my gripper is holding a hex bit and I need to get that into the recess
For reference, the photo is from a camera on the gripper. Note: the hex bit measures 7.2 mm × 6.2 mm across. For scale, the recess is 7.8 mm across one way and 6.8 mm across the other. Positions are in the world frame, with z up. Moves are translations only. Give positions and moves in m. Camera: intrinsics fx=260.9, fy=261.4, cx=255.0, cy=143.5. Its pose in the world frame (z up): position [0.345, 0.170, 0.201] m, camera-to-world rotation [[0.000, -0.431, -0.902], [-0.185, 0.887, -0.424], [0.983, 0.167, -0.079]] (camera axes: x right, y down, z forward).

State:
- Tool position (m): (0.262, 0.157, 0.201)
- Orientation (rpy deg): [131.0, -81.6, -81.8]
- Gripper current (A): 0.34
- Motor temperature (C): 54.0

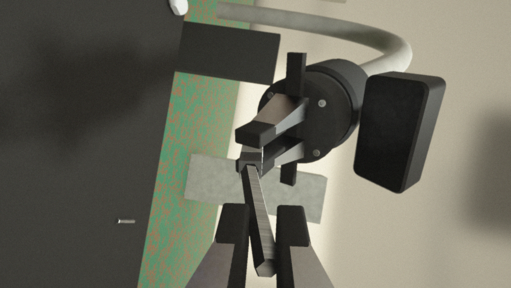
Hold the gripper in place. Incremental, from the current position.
(0.000, 0.000, 0.000)
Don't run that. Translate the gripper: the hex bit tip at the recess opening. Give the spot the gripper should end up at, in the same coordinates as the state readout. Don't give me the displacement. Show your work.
Now at (0.262, 0.157, 0.201)
Move by (-0.012, -0.005, -0.001)
x: 0.262 - 0.012 = 0.250
y: 0.157 - 0.005 = 0.152
z: 0.201 - 0.001 = 0.200
Answer: (0.250, 0.152, 0.200)
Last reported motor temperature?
54.0 C
